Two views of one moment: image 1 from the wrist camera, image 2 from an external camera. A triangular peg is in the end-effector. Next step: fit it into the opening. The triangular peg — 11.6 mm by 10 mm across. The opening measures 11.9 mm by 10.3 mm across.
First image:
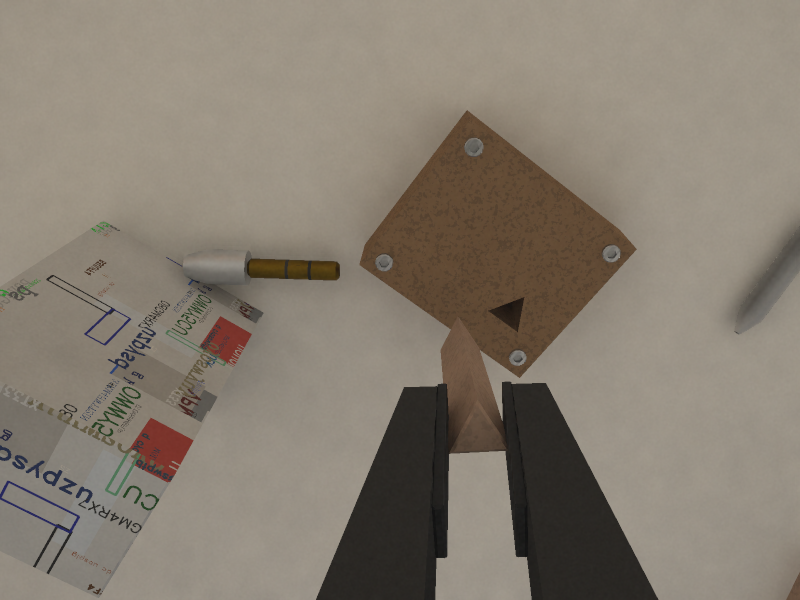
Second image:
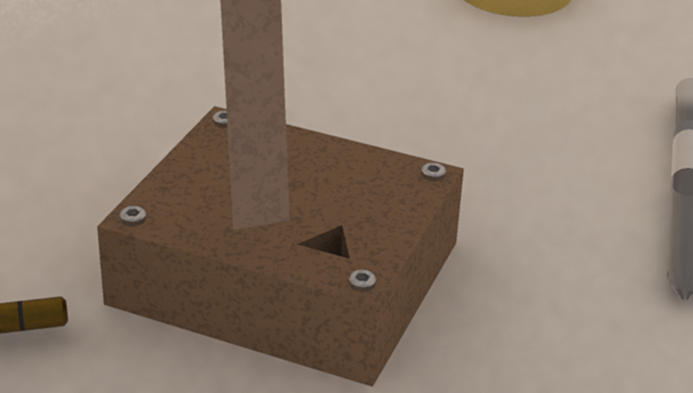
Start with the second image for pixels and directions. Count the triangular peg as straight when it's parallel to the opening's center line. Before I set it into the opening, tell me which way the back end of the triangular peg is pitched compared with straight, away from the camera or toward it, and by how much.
Away from the camera by 12°

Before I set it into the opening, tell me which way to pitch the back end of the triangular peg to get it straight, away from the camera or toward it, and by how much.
Toward the camera by 12°

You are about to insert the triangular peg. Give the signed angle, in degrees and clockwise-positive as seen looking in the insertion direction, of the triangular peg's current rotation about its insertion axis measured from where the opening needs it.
-41°

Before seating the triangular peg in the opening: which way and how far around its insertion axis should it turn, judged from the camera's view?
clockwise 41°

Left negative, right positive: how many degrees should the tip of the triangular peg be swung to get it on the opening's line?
-3°

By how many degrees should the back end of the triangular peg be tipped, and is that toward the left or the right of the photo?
3°, toward the right.

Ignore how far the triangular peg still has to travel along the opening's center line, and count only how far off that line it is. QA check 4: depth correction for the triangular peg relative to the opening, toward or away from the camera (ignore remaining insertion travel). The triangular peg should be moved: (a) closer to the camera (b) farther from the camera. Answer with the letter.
b

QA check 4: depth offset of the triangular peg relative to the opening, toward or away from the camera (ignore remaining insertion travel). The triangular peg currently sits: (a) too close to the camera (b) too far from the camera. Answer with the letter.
a
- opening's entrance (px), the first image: x=510, y=313
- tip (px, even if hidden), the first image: x=459, y=337
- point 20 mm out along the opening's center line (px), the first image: x=517, y=340
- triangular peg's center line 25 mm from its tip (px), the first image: x=463, y=356
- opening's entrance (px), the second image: x=329, y=242
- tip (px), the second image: x=257, y=220
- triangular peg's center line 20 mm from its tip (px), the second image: x=252, y=125
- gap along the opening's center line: 10.6 mm
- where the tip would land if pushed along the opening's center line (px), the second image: x=257, y=262
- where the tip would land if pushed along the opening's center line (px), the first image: x=457, y=323

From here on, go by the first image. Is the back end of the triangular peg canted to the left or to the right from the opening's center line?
right

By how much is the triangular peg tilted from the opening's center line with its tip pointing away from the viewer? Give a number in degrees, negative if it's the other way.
12

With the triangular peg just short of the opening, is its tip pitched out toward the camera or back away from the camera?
Back away from the camera
